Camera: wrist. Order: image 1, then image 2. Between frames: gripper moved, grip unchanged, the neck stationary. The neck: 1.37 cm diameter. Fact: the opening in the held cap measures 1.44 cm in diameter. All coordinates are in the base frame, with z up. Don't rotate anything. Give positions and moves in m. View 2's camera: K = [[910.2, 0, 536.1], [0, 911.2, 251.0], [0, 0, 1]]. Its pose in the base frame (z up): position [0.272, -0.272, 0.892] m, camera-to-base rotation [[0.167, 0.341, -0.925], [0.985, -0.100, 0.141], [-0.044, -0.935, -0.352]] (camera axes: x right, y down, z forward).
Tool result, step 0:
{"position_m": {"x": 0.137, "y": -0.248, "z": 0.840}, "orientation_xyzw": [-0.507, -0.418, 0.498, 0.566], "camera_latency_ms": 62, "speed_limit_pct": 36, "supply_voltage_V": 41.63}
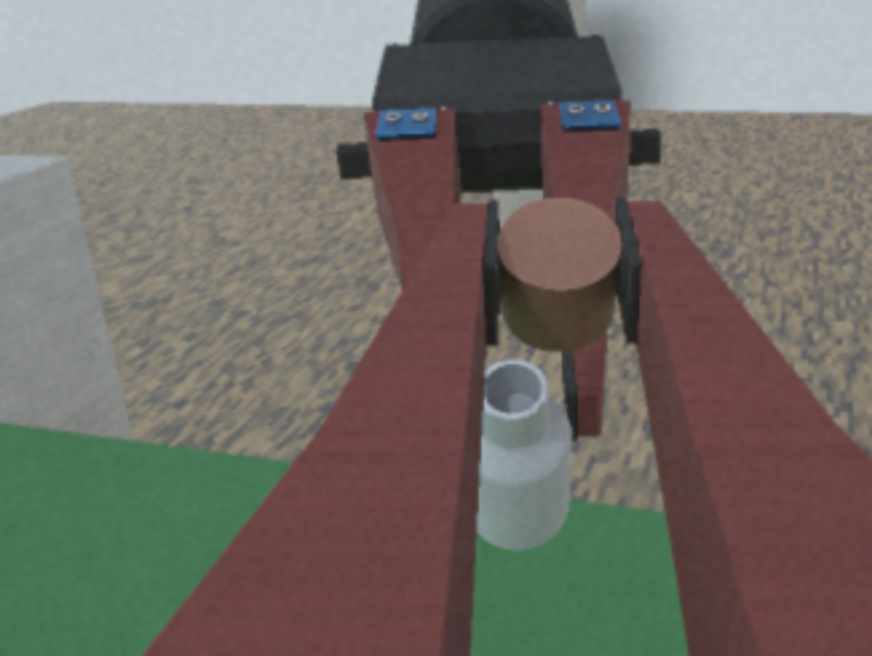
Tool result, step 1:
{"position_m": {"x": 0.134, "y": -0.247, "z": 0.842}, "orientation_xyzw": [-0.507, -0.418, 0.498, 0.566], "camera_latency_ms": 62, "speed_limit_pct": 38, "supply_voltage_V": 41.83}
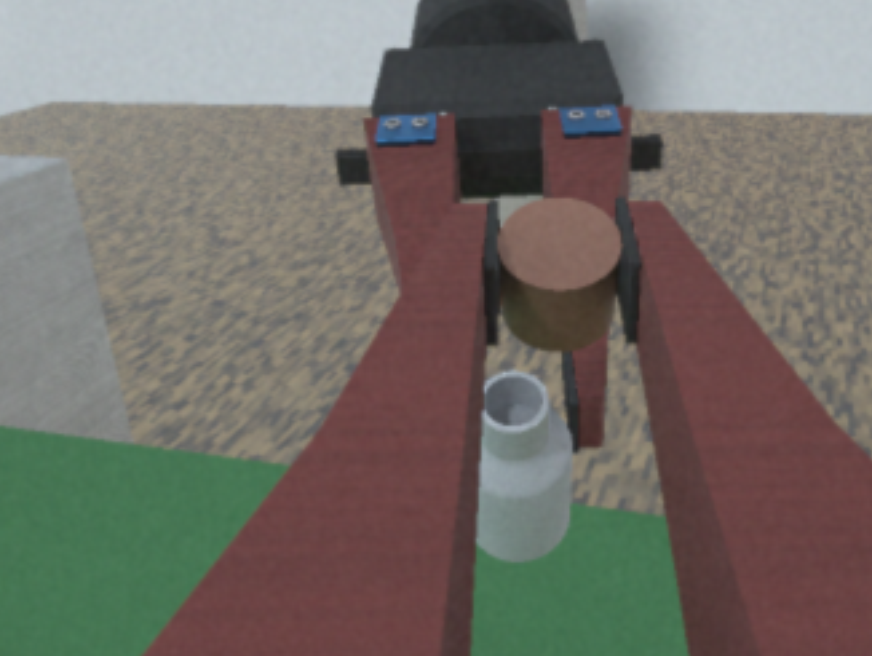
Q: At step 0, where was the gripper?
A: {"x": 0.137, "y": -0.248, "z": 0.840}
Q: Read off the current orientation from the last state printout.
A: [-0.507, -0.418, 0.498, 0.566]
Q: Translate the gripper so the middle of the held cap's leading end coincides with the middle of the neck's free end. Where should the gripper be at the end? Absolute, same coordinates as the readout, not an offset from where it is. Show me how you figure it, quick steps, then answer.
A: Now at {"x": 0.134, "y": -0.247, "z": 0.842}
Move by {"x": -0.016, "y": -0.007, "z": -0.026}
x: 0.134 - 0.016 = 0.118
y: -0.247 - 0.007 = -0.254
z: 0.842 - 0.026 = 0.816
So: {"x": 0.118, "y": -0.254, "z": 0.816}
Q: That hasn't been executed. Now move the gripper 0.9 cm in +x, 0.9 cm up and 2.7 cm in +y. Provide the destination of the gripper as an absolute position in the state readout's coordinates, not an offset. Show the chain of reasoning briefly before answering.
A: Now at {"x": 0.134, "y": -0.247, "z": 0.842}
Move by {"x": 0.009, "y": 0.027, "z": 0.009}
x: 0.134 + 0.009 = 0.143
y: -0.247 + 0.027 = -0.220
z: 0.842 + 0.009 = 0.851
So: {"x": 0.143, "y": -0.220, "z": 0.851}
